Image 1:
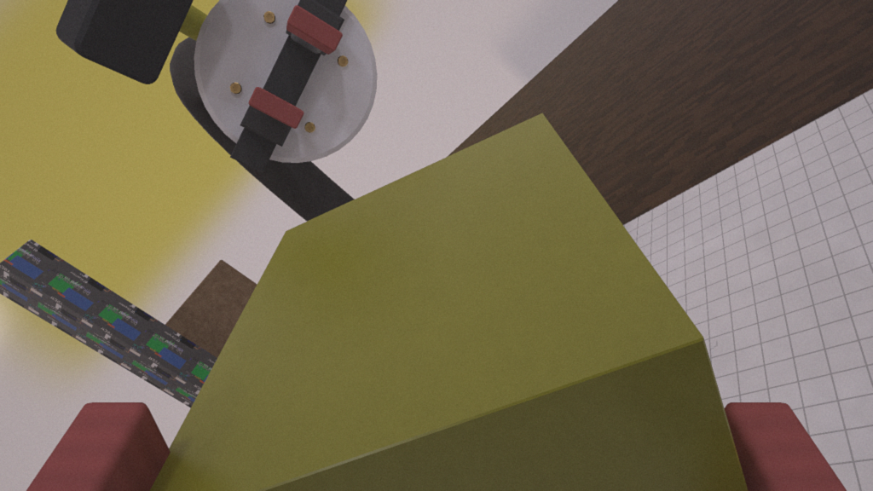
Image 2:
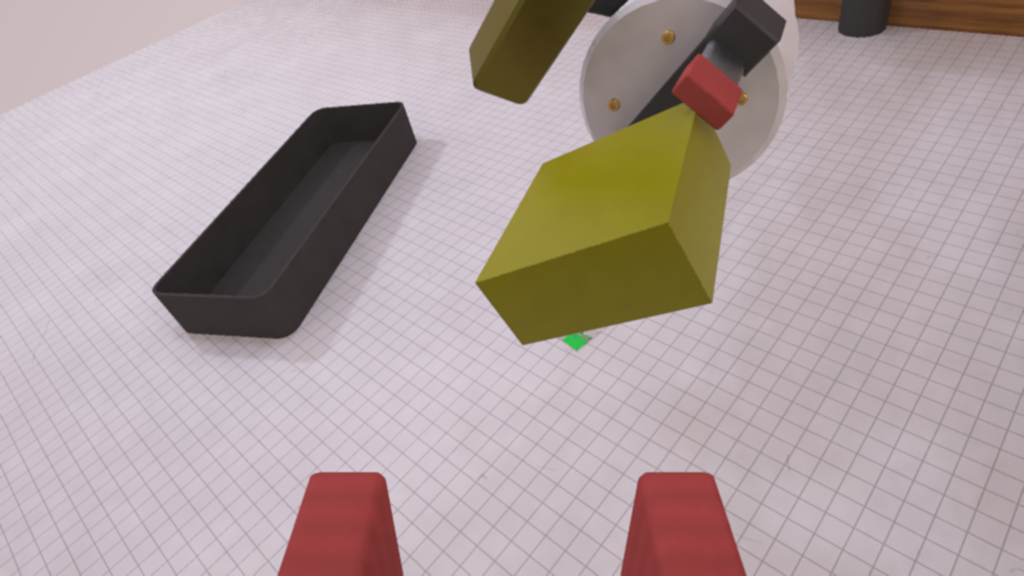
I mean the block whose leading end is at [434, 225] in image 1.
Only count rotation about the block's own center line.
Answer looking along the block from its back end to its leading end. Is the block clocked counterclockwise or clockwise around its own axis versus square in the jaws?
Counterclockwise

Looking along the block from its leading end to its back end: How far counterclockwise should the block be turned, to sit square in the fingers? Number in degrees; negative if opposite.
+26

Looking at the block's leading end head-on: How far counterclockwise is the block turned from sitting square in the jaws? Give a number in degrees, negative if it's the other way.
-26

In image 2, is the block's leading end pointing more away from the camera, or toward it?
Toward
